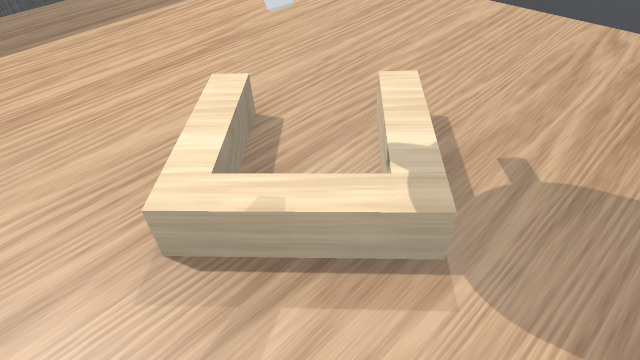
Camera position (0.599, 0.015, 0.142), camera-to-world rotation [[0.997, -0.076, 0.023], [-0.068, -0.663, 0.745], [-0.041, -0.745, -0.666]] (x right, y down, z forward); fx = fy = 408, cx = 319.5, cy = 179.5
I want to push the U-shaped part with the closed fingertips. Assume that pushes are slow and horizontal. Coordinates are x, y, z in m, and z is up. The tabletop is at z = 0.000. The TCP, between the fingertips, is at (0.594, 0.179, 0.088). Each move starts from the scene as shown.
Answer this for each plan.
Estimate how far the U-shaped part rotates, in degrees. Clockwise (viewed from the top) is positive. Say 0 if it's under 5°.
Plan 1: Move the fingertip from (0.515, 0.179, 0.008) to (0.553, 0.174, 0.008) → 0
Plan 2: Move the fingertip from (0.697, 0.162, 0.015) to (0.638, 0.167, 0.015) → 0
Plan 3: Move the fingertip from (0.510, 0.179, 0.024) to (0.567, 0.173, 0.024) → 0
